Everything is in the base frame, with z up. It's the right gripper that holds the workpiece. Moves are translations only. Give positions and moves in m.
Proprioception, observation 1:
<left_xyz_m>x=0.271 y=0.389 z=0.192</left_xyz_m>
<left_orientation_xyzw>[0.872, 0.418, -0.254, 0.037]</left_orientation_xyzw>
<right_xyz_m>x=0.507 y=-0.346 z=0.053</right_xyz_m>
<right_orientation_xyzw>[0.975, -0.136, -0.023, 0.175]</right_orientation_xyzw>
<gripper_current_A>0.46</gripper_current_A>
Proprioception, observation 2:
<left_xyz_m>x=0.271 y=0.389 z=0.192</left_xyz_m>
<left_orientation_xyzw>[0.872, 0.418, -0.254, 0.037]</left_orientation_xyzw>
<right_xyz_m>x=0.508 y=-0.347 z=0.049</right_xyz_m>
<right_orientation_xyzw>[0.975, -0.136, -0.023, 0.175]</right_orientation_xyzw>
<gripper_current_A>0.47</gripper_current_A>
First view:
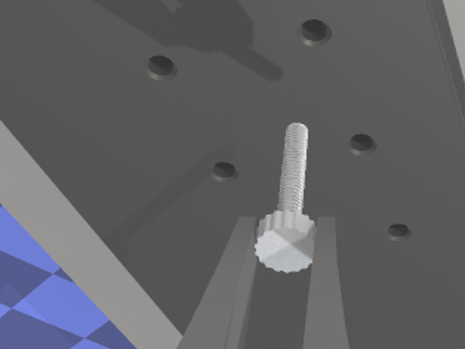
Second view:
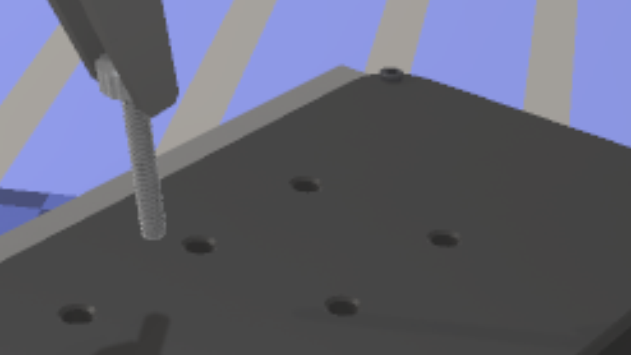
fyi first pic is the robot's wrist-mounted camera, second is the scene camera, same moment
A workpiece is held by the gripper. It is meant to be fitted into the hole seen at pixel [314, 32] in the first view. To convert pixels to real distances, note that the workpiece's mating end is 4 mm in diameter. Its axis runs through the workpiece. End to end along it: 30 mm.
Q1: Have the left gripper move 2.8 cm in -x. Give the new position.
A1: x=0.243 y=0.389 z=0.192
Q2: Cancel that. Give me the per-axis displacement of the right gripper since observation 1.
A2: x=0.001 y=-0.001 z=-0.004
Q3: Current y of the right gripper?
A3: -0.347 m
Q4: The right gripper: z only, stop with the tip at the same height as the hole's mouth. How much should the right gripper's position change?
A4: x=0.000 y=0.000 z=-0.012
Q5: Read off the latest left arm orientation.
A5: [0.872, 0.418, -0.254, 0.037]
